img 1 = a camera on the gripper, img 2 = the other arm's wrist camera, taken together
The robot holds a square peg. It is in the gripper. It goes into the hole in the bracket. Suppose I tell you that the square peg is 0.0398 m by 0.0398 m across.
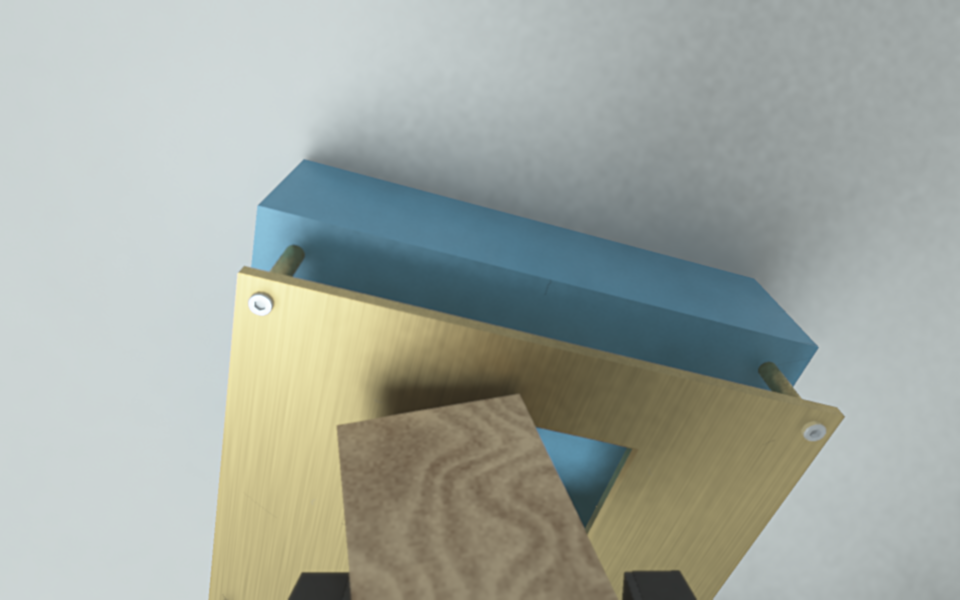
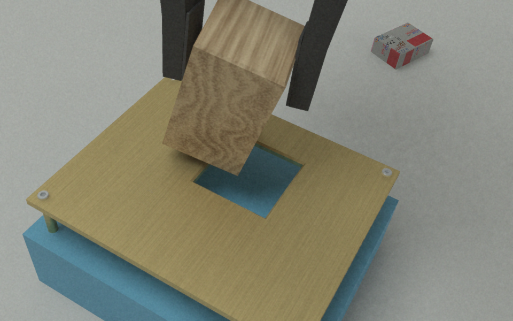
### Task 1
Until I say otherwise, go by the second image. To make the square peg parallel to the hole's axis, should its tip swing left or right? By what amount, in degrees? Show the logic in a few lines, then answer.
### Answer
Tip at [212, 132]
50 mm back along its center line: [240, 66]
If it were straight, that would be at [215, 51]
The difference has a component of 26.2 px right
At about 2.26 px/mm, that's 26.2 / 2.26 = 11.6 mm
Its rear end leans asin(11.6 / 50) = 13° that way, so its tip points left
So: 13° right

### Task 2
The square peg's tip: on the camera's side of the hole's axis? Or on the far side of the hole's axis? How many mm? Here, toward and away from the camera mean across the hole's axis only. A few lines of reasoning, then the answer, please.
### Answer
The second image: tip at [212, 132], hole at [249, 171]
The first image: tip at [432, 468], hole at [529, 493]
Let g be the gap along the axis, d the offset away from the second image's camera, and s the offset to the right in the second image
s ≈ -20.1 mm
In the second image it looks 18.0 mm out along the axis: 0.67 g + 0.74 d + 0.04 s = 18.0
In the first image it looks -7.3 mm out along the axis: 0.72 g - 0.69 d - 0.08 s = -7.3
Solving: g = 6.4 mm, d = 19.6 mm
So: 19.6 mm to the far side

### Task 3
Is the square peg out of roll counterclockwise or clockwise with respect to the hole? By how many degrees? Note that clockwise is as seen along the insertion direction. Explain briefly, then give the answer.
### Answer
Across its tip, its midline runs from [178, 117] to [245, 146]
Matched to the hole, that would run from [182, 111] to [242, 153]
So it's rolled about 15° counterclockwise
So: 15° counterclockwise

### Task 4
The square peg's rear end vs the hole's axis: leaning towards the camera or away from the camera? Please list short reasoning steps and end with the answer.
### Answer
If it were straight, the square peg would be seen about 46° from end-on
It's seen about 39° from end-on
Its rear end leans 46 - 39 = 7° towards the camera, so its tip points away from the camera
So: towards

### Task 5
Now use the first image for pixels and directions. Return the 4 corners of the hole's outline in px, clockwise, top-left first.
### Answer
[474, 417], [633, 451], [577, 558], [435, 531]

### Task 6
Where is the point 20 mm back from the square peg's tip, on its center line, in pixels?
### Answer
[451, 541]

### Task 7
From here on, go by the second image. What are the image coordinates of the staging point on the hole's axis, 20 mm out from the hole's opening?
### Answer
[252, 143]

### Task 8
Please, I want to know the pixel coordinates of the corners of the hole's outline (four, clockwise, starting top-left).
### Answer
[235, 132], [303, 163], [265, 216], [192, 180]

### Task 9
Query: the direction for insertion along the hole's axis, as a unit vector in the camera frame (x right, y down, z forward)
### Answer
[-0.08, 0.68, 0.73]

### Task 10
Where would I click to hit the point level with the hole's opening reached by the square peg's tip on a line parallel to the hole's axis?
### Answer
[211, 140]

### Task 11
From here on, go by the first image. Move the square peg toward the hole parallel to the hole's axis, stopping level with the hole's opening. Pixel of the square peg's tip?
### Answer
[434, 450]

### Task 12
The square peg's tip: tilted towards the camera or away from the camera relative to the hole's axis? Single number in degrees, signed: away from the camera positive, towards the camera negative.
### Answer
-5

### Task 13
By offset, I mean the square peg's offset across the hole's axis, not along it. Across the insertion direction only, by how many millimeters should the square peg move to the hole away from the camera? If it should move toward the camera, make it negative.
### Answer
+14.9 mm

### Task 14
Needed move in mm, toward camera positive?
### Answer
-14.9 mm
